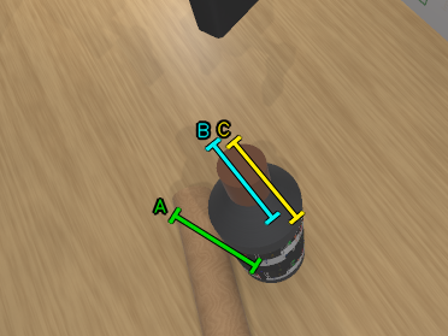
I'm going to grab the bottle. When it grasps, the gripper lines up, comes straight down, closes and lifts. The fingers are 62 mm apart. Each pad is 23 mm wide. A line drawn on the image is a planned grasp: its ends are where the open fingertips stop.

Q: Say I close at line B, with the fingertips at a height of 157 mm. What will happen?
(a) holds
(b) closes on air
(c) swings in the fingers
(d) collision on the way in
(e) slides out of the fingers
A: a
